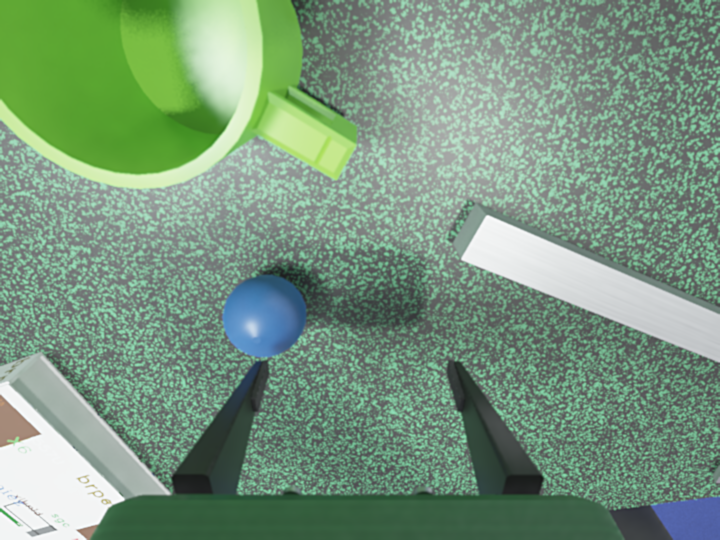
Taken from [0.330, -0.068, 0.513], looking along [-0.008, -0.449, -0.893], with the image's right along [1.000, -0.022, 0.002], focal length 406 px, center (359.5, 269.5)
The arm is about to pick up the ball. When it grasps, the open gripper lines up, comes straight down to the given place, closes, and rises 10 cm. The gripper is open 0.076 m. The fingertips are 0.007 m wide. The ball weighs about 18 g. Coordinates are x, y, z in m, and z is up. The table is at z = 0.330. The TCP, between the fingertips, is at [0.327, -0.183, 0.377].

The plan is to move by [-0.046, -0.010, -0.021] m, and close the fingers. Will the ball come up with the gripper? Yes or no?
No
